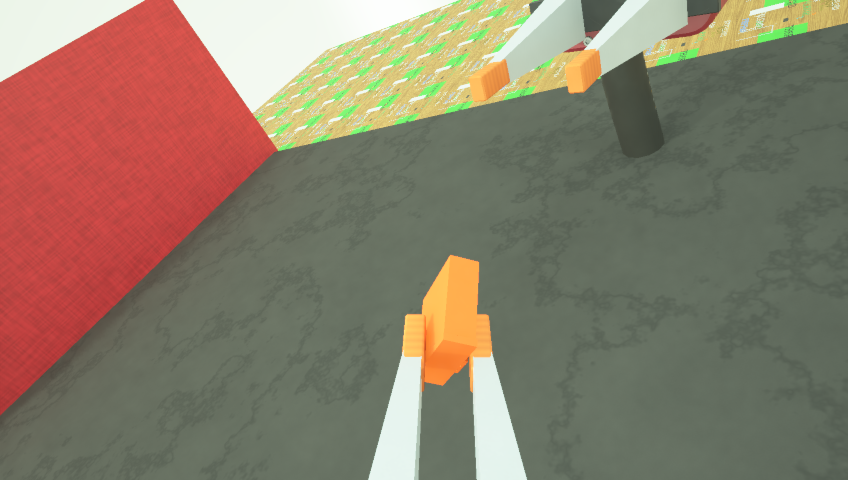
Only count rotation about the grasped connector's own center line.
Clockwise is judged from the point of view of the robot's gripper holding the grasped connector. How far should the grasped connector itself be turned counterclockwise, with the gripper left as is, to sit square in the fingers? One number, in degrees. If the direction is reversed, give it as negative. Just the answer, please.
18
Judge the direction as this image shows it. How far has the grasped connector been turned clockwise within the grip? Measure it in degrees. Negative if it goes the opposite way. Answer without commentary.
18
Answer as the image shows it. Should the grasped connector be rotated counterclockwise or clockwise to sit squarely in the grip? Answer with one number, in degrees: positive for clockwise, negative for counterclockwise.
-18
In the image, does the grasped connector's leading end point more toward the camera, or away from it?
Away
